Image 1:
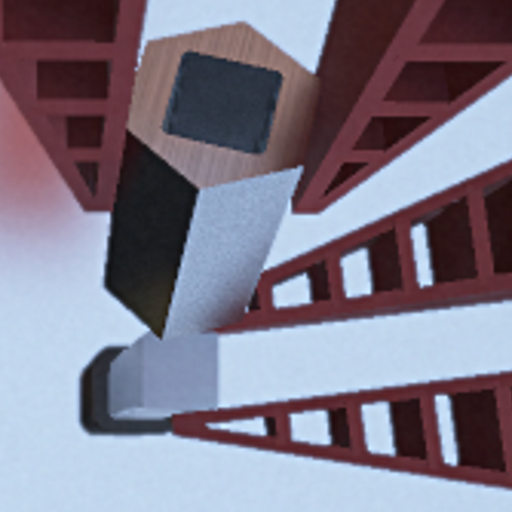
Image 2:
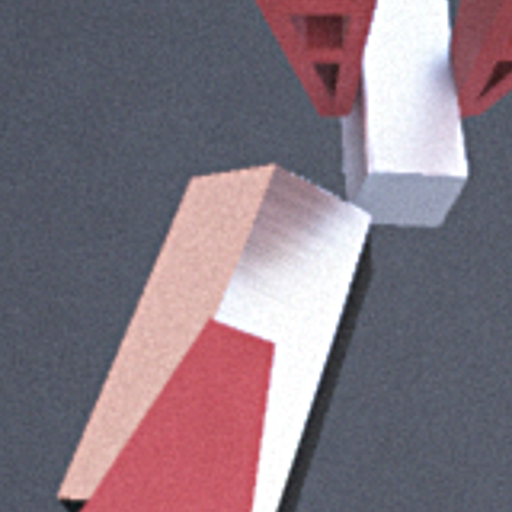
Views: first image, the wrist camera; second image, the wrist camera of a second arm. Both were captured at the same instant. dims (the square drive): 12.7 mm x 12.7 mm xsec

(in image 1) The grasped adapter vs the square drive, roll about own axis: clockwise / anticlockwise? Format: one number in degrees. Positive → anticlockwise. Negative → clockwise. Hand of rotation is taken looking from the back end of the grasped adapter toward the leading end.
-15

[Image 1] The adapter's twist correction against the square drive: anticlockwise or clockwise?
The twist correction is anticlockwise.

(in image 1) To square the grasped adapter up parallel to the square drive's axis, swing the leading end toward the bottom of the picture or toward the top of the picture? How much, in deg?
20° up

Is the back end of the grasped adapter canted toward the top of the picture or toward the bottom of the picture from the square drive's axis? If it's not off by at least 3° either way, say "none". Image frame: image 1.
up

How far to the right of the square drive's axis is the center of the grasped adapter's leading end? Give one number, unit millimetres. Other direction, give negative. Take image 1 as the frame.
-0.5

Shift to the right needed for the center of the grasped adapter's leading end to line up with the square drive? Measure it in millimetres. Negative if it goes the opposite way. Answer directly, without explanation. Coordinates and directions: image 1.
0.5

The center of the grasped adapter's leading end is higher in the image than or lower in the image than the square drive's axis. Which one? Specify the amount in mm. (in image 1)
15.9 mm higher

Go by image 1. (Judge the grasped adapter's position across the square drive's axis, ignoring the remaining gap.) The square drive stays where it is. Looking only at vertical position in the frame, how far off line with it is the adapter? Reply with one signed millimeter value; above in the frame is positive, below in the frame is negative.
+15.9 mm

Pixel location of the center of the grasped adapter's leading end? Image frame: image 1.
(180, 270)

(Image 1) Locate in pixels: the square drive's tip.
(180, 370)

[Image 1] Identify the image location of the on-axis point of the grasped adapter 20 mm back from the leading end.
(197, 203)

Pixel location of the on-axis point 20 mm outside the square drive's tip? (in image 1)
(200, 361)

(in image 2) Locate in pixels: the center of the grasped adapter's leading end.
(284, 225)

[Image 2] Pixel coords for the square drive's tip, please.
(405, 199)

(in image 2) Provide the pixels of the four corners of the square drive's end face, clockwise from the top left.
(369, 170), (469, 176), (439, 227), (346, 222)

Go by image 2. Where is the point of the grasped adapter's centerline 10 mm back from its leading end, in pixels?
(259, 291)

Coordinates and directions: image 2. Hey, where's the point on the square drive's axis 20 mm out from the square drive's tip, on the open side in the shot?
(418, 341)

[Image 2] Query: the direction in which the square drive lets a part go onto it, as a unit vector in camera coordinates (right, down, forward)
[-0.01, -0.90, 0.43]

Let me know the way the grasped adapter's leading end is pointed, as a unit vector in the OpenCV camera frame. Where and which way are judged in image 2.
[0.32, -0.84, 0.43]

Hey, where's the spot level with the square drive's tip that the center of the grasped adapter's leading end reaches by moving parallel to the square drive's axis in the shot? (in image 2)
(283, 195)

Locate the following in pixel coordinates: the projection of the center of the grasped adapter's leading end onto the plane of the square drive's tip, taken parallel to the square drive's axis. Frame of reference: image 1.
(176, 274)
